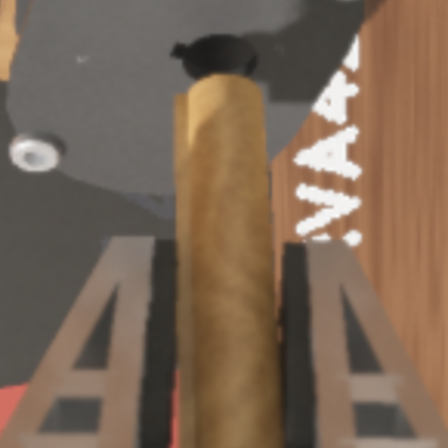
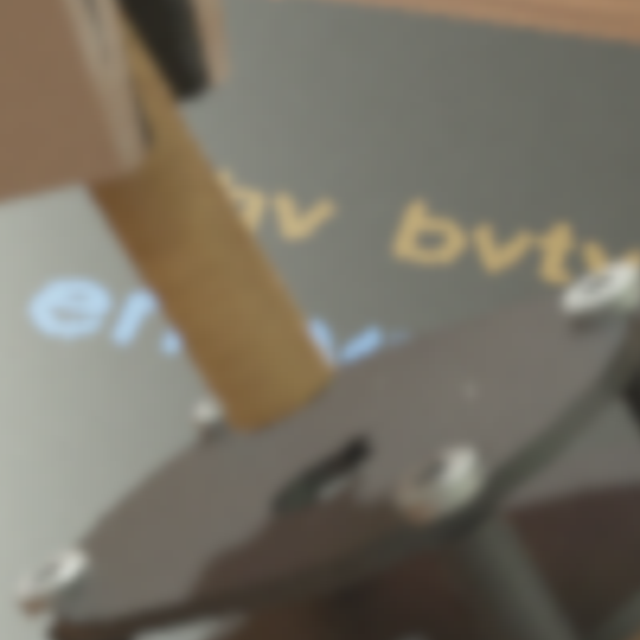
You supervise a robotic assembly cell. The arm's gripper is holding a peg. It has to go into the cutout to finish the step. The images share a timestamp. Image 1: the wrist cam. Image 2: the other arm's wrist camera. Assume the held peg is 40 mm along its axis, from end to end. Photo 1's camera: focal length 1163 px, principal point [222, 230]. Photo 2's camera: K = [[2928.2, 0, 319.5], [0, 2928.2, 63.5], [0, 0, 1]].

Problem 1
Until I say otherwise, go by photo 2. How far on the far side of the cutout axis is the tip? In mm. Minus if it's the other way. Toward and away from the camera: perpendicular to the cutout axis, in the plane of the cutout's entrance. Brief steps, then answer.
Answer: Photo 2: tip at [286, 402], cutout at [321, 479]
Photo 1: tip at [224, 97], cutout at [220, 60]
Let g be the gap along the axis, d the offset away from photo 2's camera, and s the offset to the right in photo 2
s ≈ 0.7 mm
In photo 2 it looks 5.4 mm out along the axis: 0.96 g + 0.28 d = 5.4
In photo 1 it looks 0.3 mm across the axis (right is positive): -0.91 d - 0.42 s = 0.3
Solving: g = 5.8 mm, d = -0.7 mm
Answer: -0.7

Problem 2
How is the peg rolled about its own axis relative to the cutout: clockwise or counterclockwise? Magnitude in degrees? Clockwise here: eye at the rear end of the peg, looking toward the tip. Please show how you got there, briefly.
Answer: Across its tip, its midline runs from [238, 424] to [335, 379]
Matched to the cutout, that would run from [246, 414] to [327, 390]
So it's rolled about 20° counterclockwise
Answer: counterclockwise, 20°
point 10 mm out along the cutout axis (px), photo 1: [222, 134]
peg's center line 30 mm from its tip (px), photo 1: [235, 358]
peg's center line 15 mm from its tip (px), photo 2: [168, 210]
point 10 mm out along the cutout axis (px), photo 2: [244, 353]
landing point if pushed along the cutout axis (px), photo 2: [331, 476]
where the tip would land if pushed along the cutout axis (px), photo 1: [223, 54]
